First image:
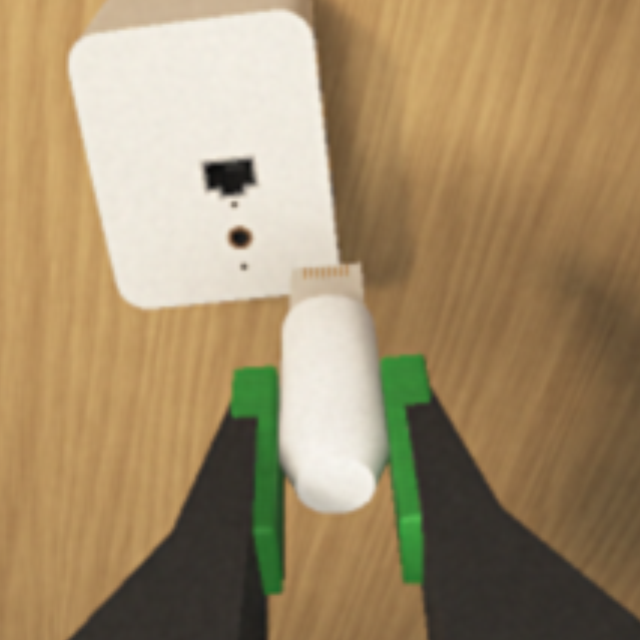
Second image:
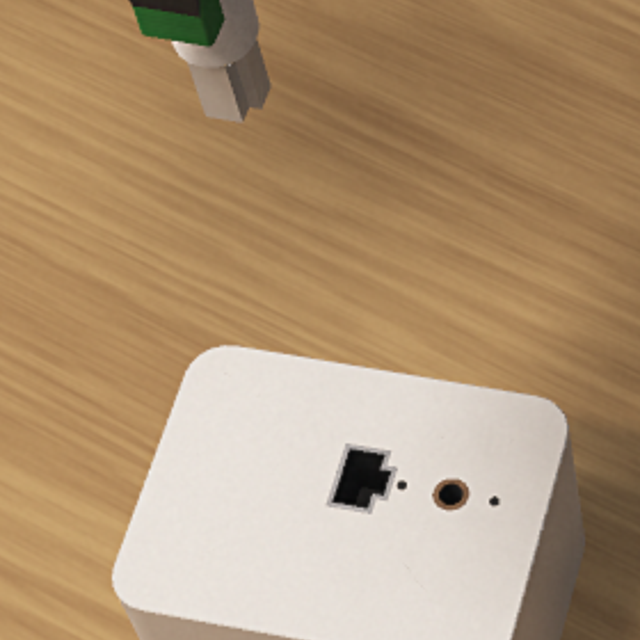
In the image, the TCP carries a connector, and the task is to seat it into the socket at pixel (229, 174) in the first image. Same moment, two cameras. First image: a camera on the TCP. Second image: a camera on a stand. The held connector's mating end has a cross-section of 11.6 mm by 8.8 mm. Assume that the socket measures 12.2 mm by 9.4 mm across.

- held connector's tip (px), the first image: [327, 282]
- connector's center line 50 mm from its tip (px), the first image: [335, 483]
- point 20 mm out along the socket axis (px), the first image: [224, 210]
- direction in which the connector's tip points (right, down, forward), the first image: [-0.03, -0.46, 0.89]
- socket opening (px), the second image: [358, 478]
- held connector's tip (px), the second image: [235, 93]
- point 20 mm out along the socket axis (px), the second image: [342, 423]
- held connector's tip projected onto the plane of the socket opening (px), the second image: [317, 362]
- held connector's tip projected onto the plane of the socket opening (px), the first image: [317, 106]
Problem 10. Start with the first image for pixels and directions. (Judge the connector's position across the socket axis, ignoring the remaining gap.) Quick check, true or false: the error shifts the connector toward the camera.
True
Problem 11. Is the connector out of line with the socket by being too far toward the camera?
Yes
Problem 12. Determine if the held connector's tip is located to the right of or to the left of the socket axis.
right
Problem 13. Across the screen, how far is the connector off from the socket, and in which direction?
20.8 mm to the right
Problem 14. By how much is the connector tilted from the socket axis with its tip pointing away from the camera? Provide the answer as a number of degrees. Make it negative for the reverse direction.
0
